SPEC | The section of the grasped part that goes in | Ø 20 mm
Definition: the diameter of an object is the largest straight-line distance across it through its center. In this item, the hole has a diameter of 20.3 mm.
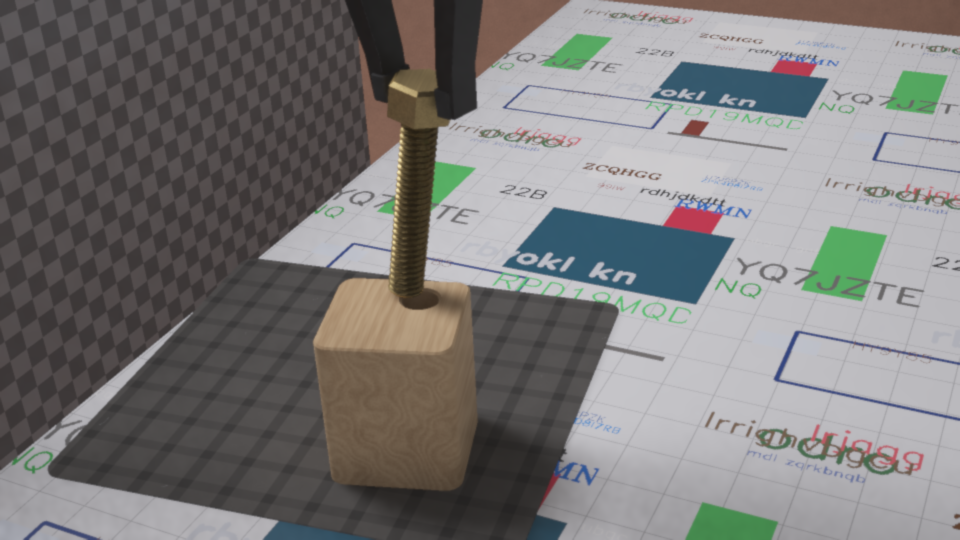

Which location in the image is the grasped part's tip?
(405, 288)
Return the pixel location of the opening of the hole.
(420, 298)
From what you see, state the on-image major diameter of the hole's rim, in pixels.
37 px
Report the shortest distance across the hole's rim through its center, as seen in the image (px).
19 px
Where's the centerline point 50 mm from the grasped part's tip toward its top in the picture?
(412, 209)
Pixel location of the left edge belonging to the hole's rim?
(401, 300)
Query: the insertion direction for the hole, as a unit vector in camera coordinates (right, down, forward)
[0.05, 0.86, 0.50]
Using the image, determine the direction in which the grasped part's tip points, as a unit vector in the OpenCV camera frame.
[-0.10, 0.85, 0.52]
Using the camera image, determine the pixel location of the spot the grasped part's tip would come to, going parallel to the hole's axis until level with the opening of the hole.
(406, 291)
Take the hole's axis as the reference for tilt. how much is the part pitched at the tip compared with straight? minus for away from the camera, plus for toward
-1.7°
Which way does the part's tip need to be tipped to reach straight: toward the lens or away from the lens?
Toward the lens, by 1.7°.
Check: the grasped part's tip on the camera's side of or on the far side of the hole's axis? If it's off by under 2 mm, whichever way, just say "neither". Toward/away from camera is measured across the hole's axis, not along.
far side
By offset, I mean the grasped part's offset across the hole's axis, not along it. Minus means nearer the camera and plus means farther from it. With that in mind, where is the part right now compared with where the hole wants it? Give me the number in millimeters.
+9.1 mm
